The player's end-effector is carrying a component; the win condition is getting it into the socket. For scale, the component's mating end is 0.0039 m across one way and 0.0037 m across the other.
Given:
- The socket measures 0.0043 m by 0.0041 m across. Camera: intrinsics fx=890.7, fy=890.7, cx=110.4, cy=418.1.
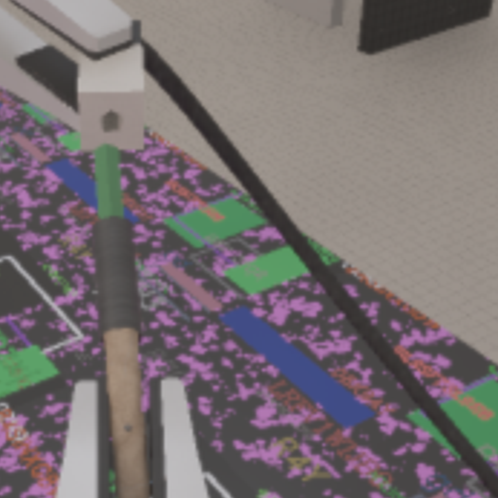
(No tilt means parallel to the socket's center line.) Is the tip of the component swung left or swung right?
It's swung left.
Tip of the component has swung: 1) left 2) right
1
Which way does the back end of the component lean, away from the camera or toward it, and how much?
Away from the camera, 20 degrees.
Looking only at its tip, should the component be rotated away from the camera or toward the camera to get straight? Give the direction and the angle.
Away from the camera, 20°
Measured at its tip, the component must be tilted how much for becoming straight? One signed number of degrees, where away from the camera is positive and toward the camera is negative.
+20°
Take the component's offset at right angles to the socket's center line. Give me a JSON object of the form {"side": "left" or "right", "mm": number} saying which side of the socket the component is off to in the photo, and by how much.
{"side": "left", "mm": 0.9}
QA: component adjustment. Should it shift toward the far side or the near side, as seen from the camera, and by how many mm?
Far side, 2.7 mm
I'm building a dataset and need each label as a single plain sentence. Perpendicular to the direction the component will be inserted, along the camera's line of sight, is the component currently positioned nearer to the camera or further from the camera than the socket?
It is positioned nearer to the camera.
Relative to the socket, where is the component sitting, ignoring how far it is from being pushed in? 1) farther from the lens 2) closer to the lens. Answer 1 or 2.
2
